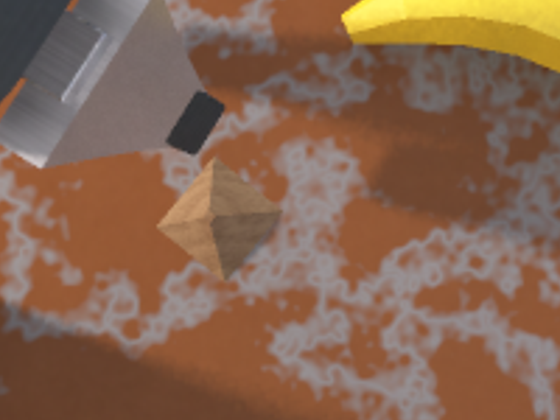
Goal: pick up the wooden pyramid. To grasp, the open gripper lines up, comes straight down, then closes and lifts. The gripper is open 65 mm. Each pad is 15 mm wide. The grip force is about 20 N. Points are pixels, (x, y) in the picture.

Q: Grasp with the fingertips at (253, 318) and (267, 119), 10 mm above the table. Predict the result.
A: It slips out as the fingers close.
